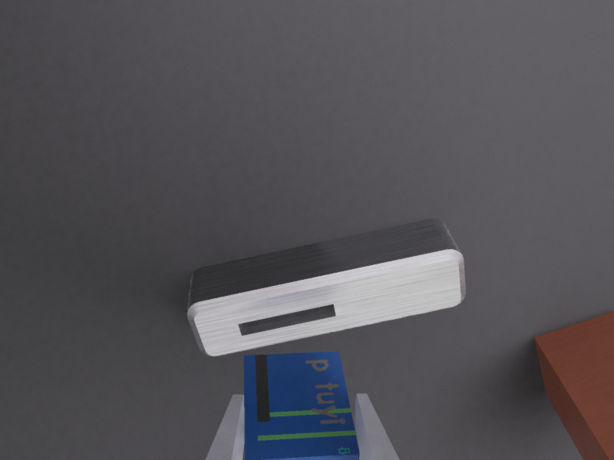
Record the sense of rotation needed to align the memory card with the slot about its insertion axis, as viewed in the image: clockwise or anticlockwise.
anticlockwise
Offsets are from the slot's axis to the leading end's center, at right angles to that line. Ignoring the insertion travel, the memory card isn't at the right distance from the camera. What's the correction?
Bring it closer to the camera.
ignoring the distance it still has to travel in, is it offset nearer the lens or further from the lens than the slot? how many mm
further from the lens, 1.0 mm
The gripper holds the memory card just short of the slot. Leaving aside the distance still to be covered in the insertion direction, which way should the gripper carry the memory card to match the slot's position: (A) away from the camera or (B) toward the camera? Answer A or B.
B
